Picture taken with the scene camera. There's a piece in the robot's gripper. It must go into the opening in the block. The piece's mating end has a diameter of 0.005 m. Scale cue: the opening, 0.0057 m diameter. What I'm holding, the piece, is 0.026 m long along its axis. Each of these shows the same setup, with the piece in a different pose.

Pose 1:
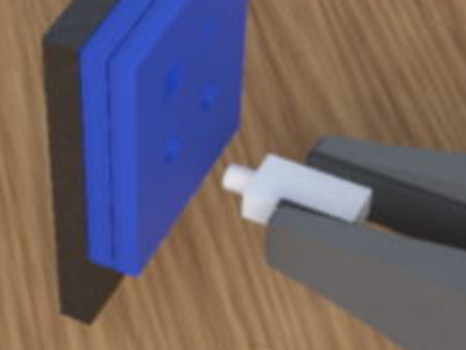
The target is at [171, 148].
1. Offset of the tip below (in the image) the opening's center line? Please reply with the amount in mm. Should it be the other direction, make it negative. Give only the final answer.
+1
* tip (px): [228, 175]
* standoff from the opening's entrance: 12 mm

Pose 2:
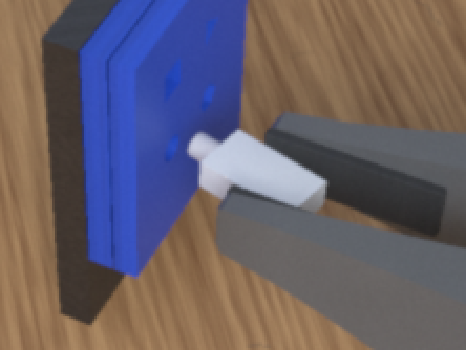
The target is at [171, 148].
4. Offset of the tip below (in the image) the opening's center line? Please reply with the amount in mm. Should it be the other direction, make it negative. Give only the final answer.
-2
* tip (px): [196, 143]
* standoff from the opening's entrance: 4 mm

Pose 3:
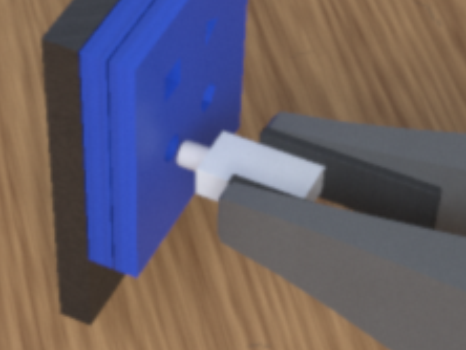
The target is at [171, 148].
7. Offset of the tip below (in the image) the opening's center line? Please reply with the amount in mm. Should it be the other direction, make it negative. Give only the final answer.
0
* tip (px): [182, 152]
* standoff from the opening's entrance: 2 mm

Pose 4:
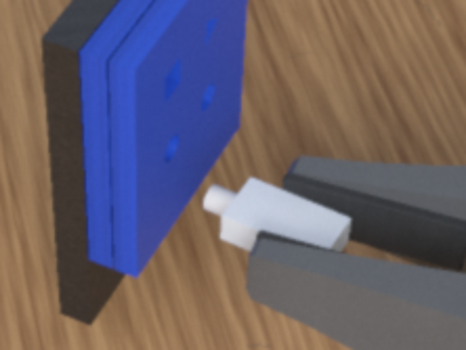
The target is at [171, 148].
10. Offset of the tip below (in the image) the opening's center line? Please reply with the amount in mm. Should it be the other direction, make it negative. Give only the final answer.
+6
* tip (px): [209, 196]
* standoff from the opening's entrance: 11 mm

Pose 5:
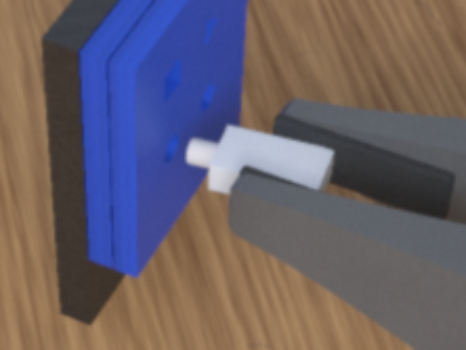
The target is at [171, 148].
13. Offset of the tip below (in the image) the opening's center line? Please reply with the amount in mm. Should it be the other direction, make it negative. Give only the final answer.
-1
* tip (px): [190, 150]
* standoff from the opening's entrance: 3 mm

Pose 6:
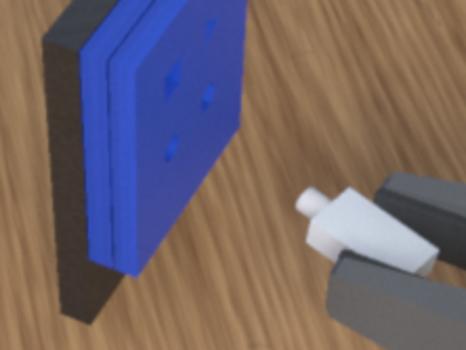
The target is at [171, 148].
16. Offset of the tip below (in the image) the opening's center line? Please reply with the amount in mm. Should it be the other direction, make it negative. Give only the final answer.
0
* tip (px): [304, 198]
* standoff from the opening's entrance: 27 mm

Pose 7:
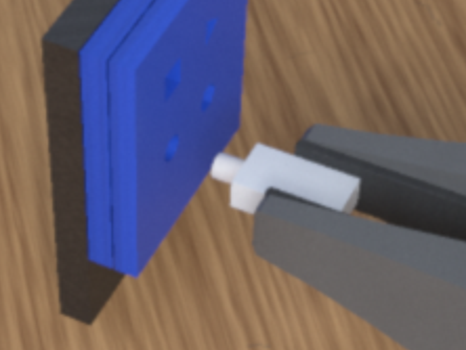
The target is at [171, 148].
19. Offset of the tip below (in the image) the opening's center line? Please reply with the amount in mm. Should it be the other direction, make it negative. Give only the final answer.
0
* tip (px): [216, 164]
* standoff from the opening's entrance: 9 mm

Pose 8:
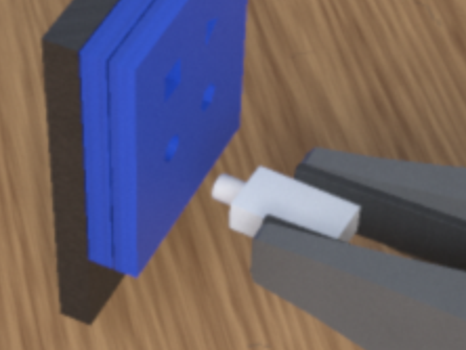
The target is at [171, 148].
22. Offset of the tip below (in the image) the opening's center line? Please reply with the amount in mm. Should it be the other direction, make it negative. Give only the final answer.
+4
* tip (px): [218, 185]
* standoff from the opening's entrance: 11 mm
